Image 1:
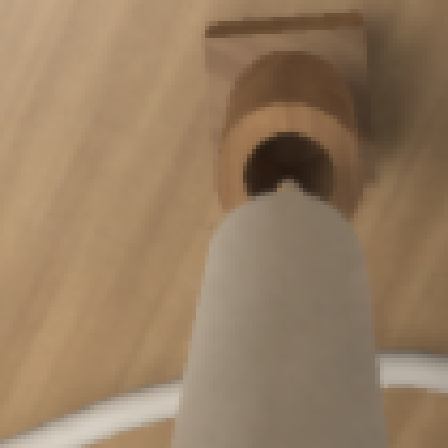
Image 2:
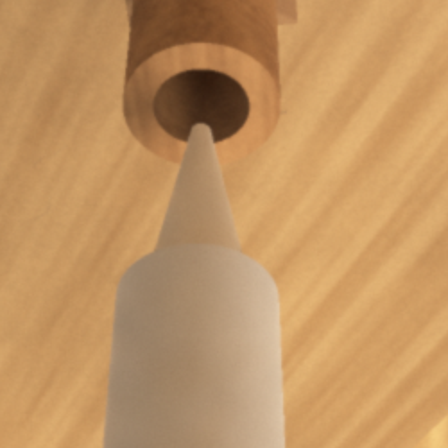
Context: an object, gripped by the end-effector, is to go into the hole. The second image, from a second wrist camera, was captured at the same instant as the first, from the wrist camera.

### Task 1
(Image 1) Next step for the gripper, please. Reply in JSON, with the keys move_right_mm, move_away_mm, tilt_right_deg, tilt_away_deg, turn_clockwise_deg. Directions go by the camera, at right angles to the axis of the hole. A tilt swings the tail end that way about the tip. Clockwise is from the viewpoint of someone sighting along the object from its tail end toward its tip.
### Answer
{"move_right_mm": 0.0, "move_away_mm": -0.2, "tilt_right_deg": 0, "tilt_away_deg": 0, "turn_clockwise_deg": 0}
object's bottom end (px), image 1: (288, 189)
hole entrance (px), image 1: (289, 177)
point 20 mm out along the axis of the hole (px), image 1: (288, 245)
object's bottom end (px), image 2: (200, 130)
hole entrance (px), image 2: (201, 107)
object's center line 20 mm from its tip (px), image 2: (197, 286)
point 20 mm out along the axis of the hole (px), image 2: (196, 256)
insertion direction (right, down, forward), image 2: [0.05, -0.71, 0.70]
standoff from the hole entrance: 3.7 mm
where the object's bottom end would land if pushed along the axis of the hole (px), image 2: (201, 106)
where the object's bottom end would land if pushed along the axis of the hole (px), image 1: (289, 178)

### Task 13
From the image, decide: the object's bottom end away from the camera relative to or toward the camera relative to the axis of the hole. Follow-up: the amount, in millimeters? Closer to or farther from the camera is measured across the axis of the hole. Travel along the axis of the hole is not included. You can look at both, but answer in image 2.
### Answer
0.2 mm toward
